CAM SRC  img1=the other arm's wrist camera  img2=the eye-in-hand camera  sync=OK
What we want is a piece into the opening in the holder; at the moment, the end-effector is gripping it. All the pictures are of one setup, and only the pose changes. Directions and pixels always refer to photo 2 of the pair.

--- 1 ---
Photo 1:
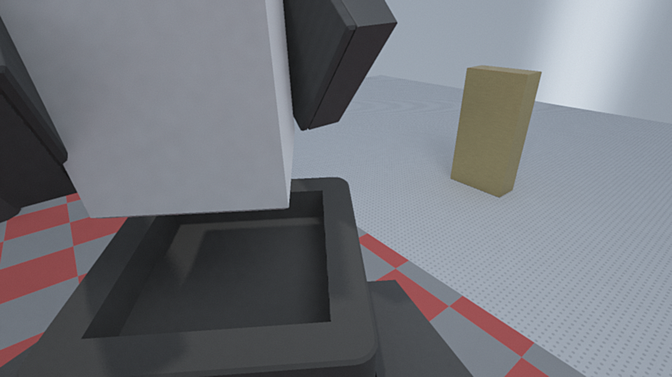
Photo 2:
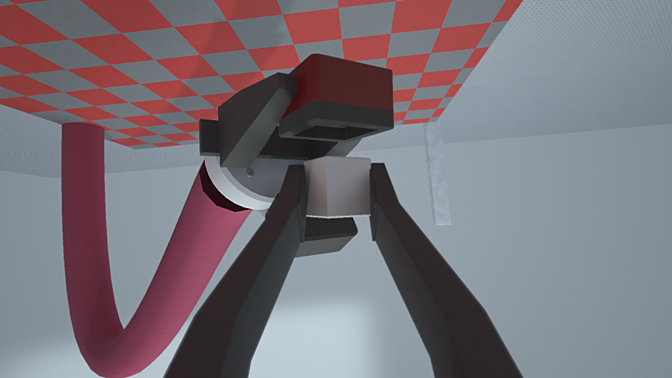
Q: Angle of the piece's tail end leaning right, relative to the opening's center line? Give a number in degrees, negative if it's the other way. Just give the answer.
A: 0
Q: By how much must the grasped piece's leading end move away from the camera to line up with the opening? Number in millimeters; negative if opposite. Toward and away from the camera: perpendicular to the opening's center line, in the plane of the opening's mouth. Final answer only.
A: 2
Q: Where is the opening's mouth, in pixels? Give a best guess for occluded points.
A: [334, 132]
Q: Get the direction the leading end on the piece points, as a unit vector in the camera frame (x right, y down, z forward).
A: [-0.02, -1.00, 0.03]

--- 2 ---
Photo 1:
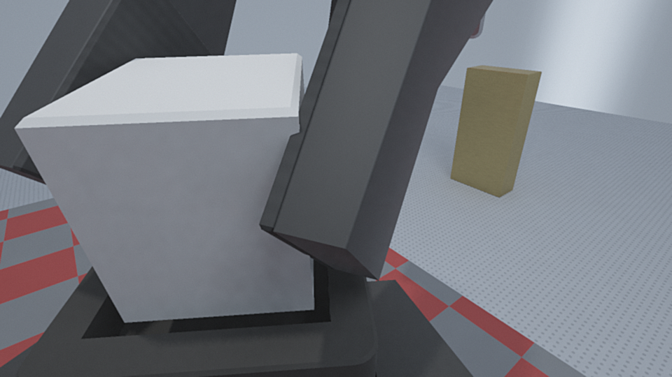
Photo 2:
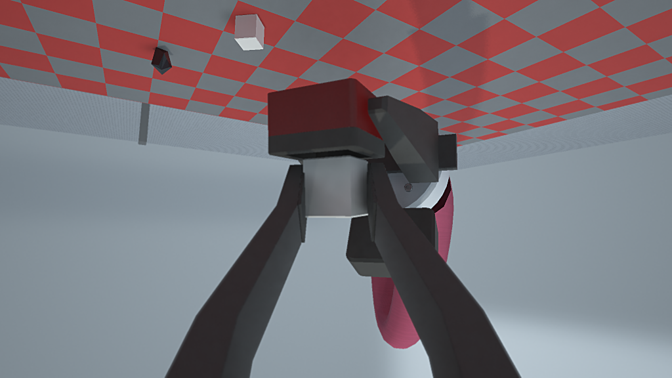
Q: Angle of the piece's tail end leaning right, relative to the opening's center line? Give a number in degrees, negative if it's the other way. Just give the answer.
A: 0
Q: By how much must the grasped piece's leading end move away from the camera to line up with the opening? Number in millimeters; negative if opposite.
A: -2
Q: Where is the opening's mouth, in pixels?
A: [329, 156]
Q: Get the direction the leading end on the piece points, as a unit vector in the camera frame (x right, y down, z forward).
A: [-0.02, -1.00, 0.03]

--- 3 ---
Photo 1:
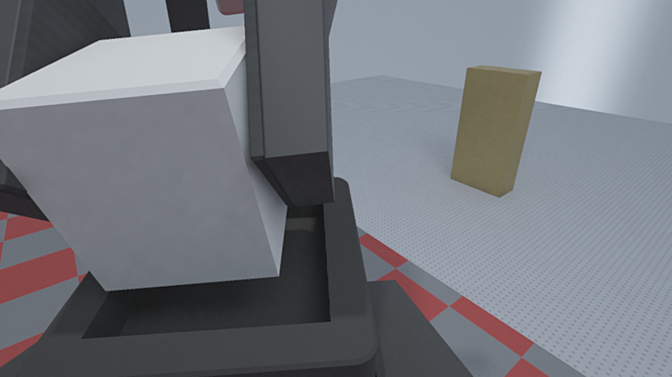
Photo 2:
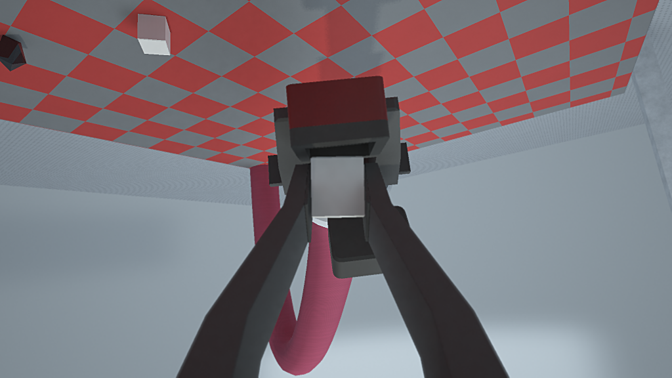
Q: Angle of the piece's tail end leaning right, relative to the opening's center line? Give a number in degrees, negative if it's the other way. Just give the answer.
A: -4
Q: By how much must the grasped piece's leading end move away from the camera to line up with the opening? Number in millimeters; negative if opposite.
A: 1
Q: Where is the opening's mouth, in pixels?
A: [340, 152]
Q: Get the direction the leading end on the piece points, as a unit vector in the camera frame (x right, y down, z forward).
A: [-0.02, -1.00, 0.03]

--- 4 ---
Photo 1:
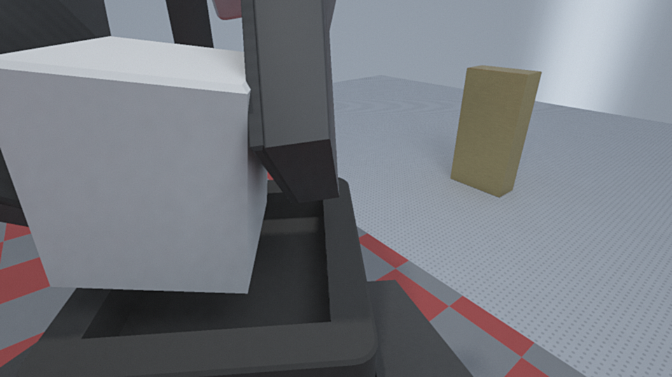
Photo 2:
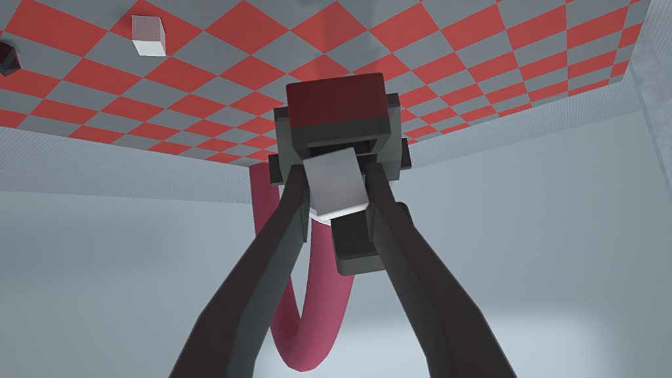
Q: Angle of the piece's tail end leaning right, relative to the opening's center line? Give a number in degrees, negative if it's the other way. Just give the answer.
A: 8
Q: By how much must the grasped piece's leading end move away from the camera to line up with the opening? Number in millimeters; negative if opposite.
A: -1
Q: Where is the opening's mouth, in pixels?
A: [341, 150]
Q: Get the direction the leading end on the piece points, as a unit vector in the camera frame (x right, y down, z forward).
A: [-0.26, -0.95, 0.16]

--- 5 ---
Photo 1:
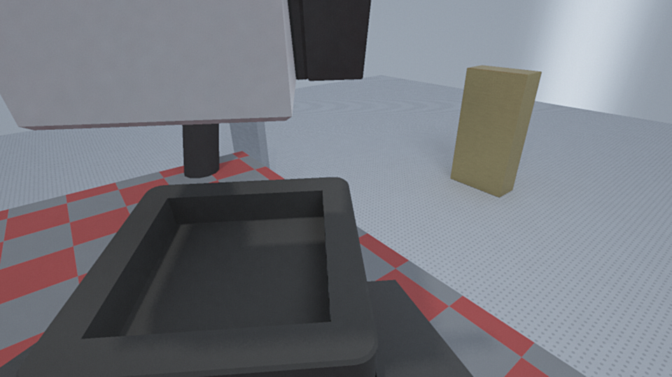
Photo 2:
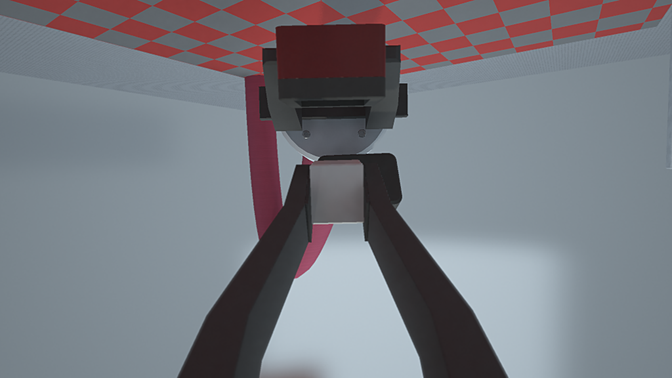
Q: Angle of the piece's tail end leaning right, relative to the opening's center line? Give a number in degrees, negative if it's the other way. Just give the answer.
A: 0
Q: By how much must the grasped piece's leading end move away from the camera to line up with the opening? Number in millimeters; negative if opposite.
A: -2
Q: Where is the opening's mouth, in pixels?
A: [332, 103]
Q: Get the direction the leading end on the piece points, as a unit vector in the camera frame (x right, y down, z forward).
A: [-0.02, -0.99, -0.16]

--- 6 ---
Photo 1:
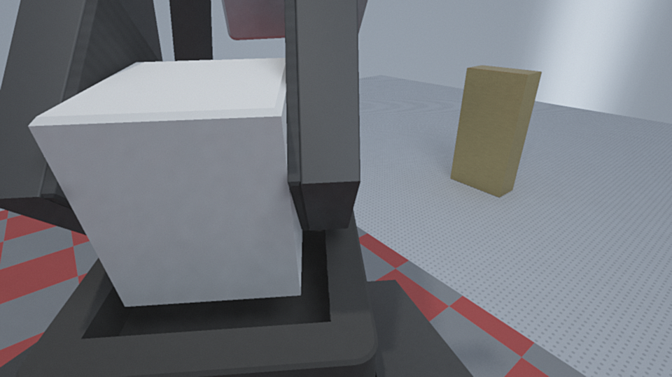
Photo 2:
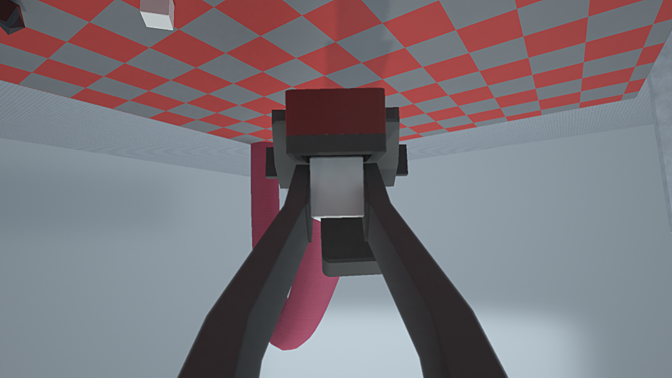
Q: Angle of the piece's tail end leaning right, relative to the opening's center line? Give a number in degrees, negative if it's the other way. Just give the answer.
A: 0
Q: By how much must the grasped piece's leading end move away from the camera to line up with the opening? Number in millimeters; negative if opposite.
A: 0
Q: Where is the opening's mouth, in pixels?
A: [336, 159]
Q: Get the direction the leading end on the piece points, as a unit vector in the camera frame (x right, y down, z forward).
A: [-0.02, -1.00, 0.03]
